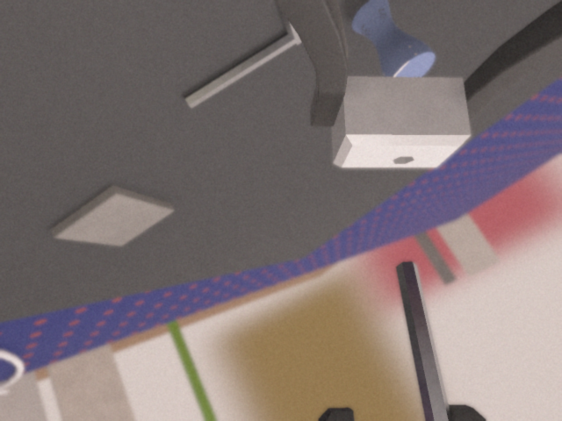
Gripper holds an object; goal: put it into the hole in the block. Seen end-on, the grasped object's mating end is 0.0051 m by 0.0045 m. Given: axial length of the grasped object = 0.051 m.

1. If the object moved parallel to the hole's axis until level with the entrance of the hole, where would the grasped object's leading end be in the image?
(395, 157)
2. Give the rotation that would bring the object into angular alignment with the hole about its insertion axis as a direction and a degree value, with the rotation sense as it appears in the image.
clockwise 9 deg
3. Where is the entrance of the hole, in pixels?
(403, 160)
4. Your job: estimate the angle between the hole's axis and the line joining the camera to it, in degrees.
69
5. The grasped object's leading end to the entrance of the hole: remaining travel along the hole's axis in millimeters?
27.9 mm
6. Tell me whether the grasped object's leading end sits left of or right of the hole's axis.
Left
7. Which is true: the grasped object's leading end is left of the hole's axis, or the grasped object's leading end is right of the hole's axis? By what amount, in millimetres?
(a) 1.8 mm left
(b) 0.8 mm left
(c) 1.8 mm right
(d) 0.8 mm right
a
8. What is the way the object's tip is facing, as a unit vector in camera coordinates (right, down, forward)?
[-0.01, -0.81, 0.58]
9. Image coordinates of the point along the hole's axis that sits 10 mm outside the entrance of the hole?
(406, 196)
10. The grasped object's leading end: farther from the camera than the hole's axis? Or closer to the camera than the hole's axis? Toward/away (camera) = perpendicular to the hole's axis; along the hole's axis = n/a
Closer
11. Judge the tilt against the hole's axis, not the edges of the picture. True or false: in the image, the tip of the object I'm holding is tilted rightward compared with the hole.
False
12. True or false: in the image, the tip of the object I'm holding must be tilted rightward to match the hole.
True
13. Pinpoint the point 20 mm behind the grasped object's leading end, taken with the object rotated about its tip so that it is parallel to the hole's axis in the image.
(414, 352)
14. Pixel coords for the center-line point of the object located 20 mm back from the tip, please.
(423, 348)
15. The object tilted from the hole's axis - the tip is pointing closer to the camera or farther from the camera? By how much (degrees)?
19° farther
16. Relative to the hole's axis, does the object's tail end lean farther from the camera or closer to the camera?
Closer
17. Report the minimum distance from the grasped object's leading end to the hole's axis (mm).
3.2
